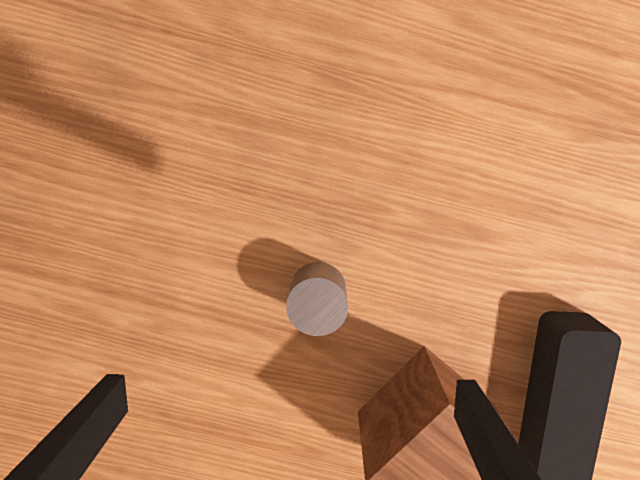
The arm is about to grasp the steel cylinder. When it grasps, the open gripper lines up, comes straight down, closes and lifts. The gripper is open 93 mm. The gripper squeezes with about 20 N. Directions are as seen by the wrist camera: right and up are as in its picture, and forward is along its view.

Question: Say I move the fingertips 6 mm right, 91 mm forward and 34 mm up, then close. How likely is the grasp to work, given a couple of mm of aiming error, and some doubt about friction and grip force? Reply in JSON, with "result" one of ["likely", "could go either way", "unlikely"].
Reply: {"result": "unlikely"}
